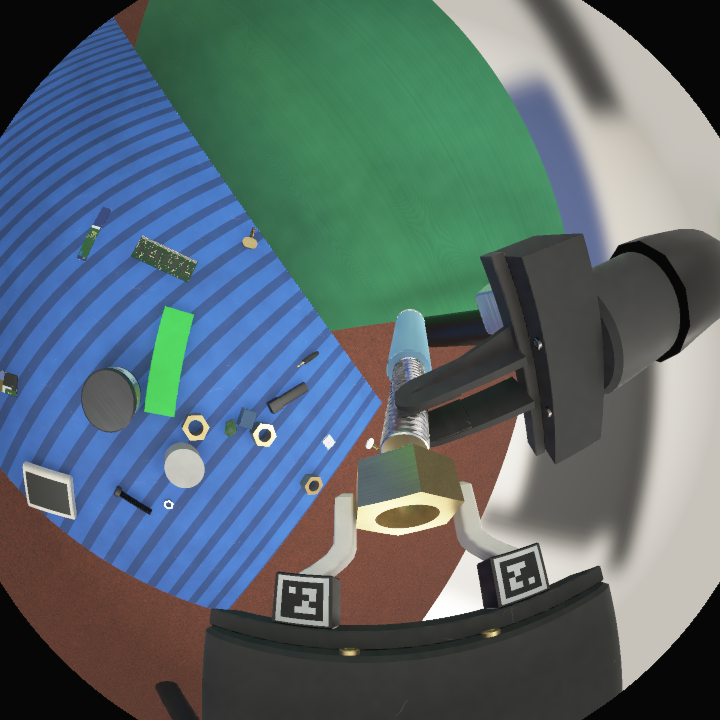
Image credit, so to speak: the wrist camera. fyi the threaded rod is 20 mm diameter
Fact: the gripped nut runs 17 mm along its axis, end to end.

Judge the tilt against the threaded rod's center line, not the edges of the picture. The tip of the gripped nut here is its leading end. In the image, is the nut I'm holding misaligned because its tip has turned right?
No

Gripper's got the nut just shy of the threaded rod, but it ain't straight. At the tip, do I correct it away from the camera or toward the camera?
Away

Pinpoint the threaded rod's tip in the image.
[404, 451]

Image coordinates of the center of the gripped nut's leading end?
[402, 474]

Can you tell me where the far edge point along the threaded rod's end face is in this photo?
[403, 467]

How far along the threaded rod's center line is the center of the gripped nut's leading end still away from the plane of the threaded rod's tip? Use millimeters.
12 mm

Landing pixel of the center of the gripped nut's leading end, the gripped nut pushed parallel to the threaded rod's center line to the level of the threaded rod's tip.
[404, 451]

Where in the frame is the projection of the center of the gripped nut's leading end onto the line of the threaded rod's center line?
[402, 474]
